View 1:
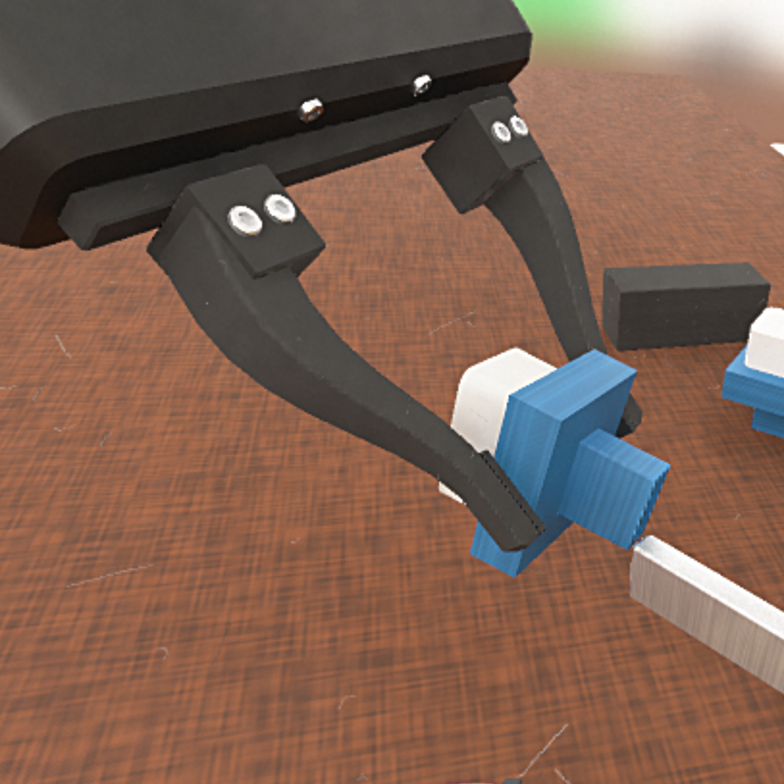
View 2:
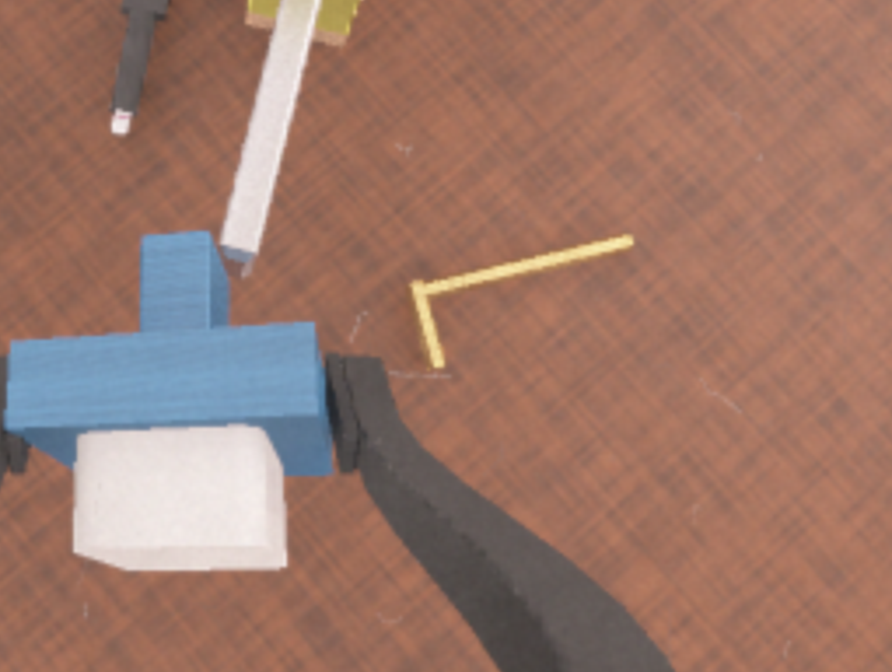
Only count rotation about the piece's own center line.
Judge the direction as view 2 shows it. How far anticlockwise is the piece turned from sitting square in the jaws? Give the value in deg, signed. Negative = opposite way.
11.2
